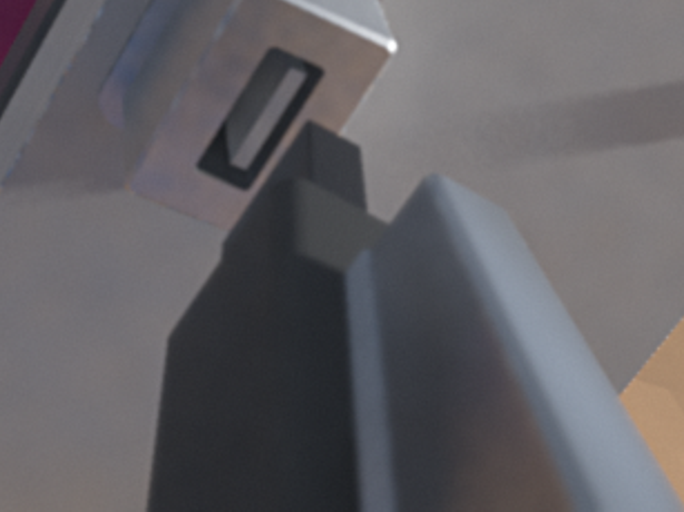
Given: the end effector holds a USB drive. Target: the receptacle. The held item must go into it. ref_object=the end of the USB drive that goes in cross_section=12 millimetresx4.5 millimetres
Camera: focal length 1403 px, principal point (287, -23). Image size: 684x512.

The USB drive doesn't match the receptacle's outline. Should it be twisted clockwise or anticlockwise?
anticlockwise
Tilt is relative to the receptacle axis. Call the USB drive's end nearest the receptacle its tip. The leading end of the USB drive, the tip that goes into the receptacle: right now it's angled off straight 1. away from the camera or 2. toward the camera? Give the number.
1
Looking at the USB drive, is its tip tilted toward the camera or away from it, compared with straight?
away
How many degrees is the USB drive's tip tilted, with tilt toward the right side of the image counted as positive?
6°
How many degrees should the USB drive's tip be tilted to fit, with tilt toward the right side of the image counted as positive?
-6°
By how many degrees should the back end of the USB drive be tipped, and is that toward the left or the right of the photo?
6°, toward the right.
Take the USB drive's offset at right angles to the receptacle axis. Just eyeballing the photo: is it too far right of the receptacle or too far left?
It's too far right.
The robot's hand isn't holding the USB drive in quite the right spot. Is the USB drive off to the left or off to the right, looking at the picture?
It's off to the right.
